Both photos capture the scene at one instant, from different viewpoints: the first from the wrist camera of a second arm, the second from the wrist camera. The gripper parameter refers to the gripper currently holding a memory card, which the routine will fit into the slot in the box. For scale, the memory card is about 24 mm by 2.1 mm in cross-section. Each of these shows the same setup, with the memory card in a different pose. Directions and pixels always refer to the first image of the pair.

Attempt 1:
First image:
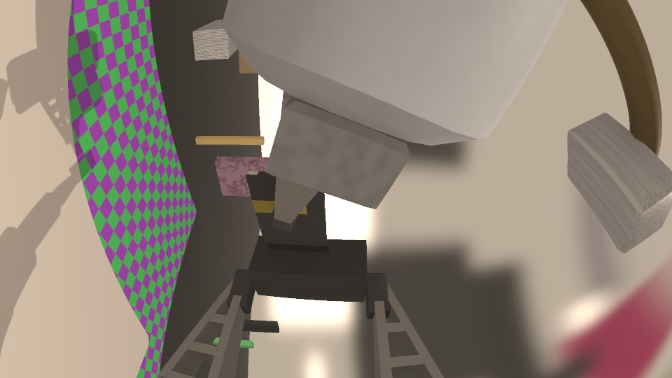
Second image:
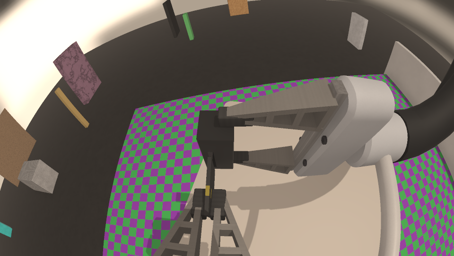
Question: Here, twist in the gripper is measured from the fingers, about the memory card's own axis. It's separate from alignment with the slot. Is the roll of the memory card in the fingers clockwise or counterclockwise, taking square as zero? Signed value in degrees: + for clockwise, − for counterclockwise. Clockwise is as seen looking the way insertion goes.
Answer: 0
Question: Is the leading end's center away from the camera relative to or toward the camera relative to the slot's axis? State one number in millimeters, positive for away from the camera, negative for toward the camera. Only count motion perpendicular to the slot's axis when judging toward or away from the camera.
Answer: 0.4
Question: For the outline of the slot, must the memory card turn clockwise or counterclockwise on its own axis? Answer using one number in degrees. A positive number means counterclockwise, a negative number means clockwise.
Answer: 0
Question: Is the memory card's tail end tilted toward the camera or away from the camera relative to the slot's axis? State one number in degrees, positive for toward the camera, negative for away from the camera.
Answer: 0
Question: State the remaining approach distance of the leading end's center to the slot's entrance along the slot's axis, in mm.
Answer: 2.4 mm

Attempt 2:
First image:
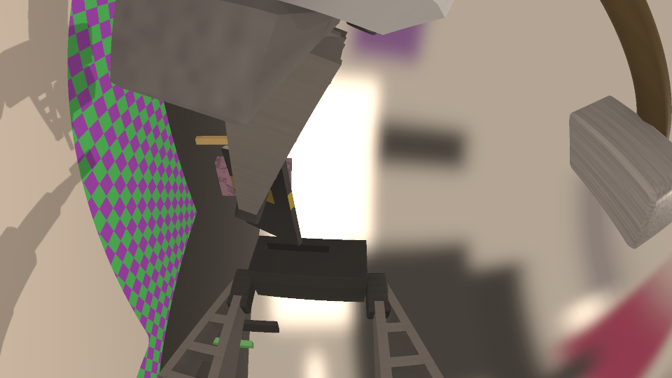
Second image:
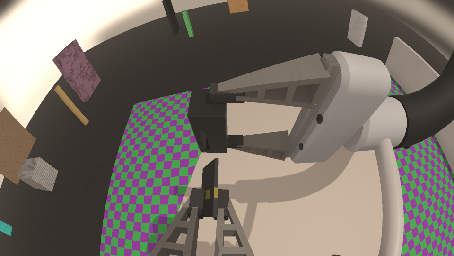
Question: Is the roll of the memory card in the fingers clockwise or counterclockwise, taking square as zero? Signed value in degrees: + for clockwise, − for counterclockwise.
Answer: 25
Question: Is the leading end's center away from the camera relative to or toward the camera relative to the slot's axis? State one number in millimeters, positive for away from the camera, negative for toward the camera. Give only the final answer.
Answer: -0.3
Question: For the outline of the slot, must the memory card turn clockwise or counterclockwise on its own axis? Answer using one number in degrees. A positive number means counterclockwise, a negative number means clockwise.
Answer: 25
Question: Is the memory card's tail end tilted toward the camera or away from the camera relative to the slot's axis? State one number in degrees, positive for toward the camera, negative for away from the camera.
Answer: -1
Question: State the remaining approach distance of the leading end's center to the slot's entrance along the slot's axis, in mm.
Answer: 11.4 mm

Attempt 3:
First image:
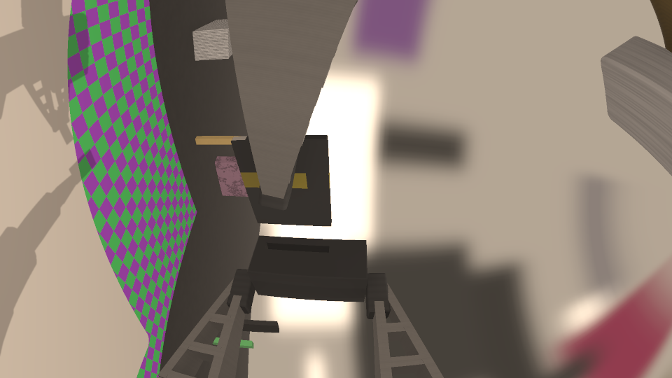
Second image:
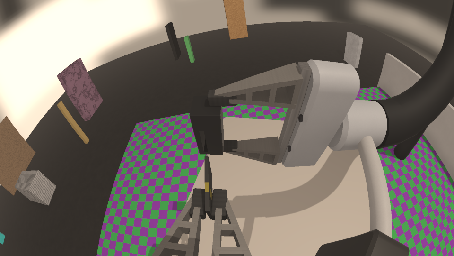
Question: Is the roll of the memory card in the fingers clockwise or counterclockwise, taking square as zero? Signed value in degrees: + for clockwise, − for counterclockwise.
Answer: 0
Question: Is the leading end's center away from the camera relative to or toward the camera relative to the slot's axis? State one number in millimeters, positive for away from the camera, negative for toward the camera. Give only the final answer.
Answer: -5.5
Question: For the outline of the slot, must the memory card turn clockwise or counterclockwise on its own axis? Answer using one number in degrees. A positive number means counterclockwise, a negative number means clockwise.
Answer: 0
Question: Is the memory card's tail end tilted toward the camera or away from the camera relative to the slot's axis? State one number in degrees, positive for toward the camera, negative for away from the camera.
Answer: 5
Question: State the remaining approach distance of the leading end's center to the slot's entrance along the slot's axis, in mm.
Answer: 19.0 mm

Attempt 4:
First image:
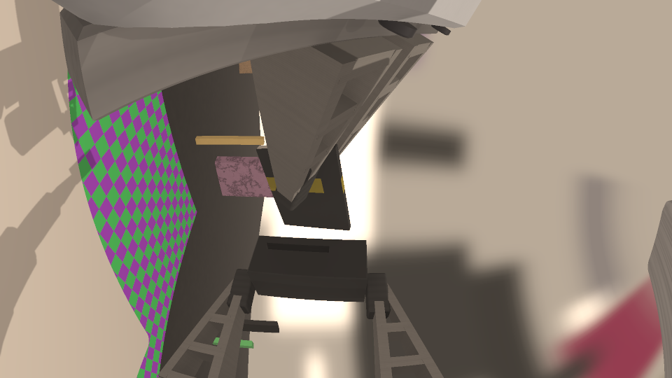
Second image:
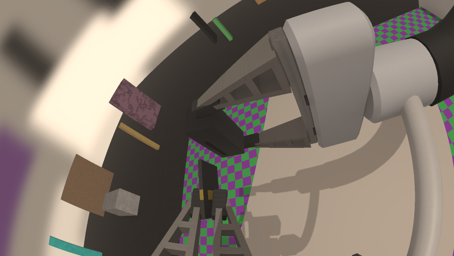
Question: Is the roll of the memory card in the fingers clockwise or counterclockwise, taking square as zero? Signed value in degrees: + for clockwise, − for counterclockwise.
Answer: -16
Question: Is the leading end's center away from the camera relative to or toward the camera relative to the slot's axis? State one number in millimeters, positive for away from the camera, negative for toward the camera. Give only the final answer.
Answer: -1.8
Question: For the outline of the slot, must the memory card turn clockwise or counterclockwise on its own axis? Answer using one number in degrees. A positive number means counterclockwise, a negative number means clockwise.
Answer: 11
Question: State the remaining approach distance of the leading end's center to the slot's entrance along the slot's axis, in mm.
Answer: 12.5 mm

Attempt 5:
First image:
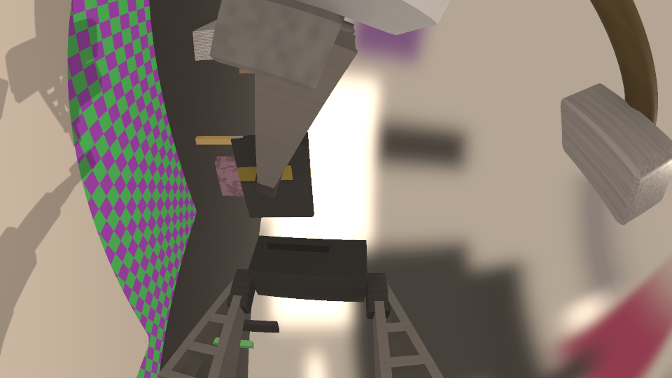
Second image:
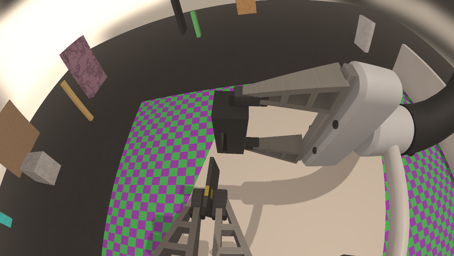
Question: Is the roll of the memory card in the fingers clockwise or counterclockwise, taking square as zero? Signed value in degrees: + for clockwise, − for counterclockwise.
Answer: -5
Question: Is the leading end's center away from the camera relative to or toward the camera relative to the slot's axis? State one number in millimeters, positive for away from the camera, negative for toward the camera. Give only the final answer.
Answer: 6.0
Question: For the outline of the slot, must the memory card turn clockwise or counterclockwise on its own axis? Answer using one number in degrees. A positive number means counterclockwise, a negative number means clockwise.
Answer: -5
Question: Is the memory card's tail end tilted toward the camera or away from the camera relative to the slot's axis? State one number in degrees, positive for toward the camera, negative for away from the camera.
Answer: -3
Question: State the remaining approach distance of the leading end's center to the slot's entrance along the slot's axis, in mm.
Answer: 12.4 mm
